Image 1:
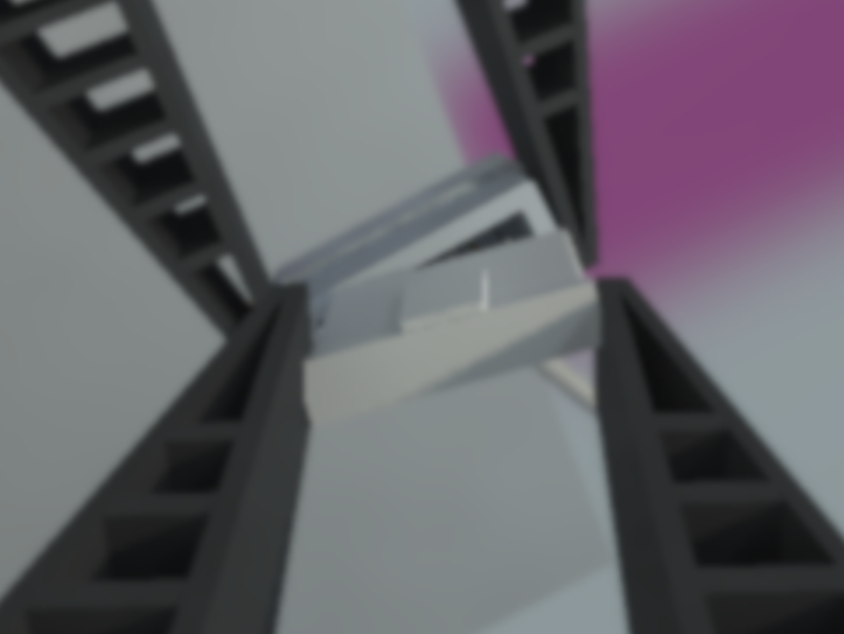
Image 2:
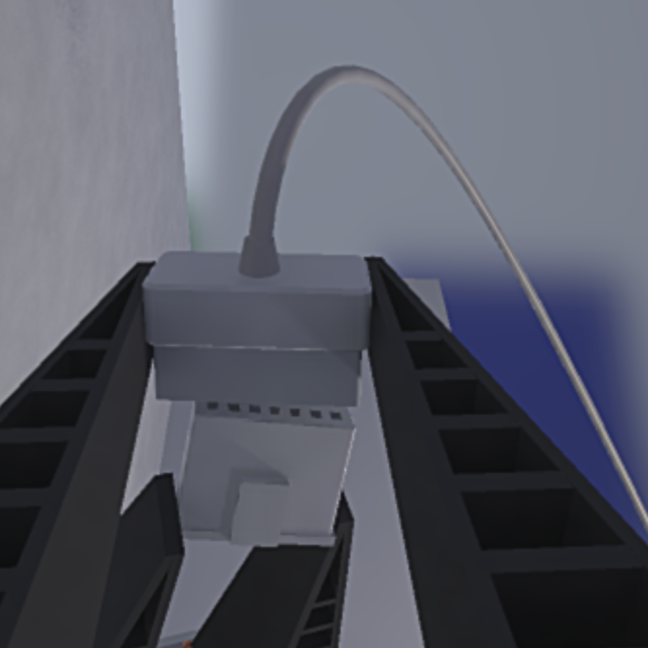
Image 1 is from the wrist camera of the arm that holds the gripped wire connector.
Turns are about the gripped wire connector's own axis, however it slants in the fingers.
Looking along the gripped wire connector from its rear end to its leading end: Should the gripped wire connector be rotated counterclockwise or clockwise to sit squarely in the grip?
clockwise

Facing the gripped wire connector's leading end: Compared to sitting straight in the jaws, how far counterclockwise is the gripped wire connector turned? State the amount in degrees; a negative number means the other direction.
-15

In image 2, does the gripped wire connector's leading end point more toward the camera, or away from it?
toward

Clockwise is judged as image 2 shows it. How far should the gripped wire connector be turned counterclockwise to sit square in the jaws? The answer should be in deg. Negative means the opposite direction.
15

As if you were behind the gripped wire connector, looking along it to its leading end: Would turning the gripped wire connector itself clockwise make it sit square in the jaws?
yes
